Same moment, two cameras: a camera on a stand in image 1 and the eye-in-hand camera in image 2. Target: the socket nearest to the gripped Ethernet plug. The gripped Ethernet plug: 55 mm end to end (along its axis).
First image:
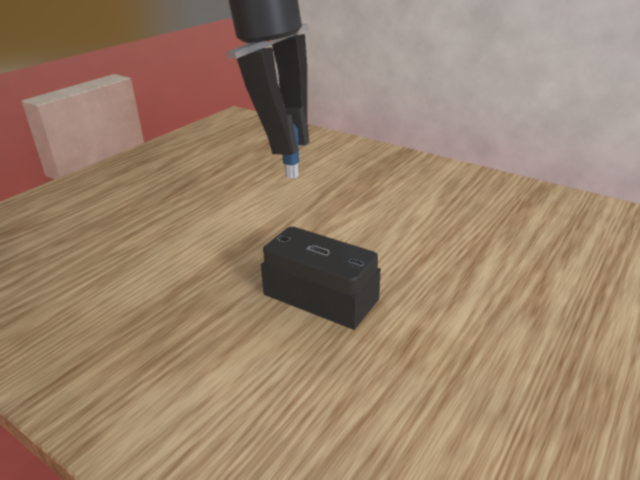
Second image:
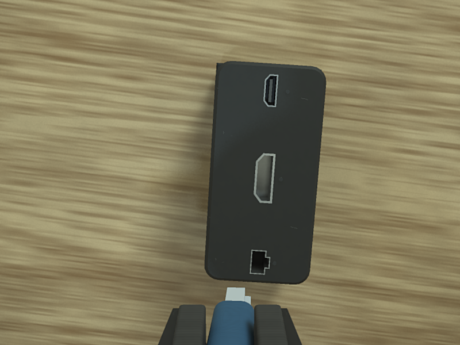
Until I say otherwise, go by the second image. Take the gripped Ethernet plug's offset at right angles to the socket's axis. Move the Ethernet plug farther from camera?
Yes
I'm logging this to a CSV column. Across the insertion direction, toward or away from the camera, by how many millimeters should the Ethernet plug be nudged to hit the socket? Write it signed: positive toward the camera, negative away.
-7.9
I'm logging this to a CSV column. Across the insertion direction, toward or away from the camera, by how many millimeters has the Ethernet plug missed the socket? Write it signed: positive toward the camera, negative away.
7.9
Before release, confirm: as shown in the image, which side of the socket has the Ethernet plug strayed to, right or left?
Left
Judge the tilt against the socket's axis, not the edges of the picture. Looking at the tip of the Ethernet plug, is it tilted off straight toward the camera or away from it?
Toward
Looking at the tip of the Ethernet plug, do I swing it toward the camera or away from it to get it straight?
Away
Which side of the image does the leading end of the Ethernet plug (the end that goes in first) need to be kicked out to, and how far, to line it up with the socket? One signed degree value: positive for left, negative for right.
4°
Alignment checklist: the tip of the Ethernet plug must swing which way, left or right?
left
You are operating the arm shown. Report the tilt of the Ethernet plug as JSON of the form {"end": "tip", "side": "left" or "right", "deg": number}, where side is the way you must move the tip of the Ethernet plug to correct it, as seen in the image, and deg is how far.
{"end": "tip", "side": "left", "deg": 4}
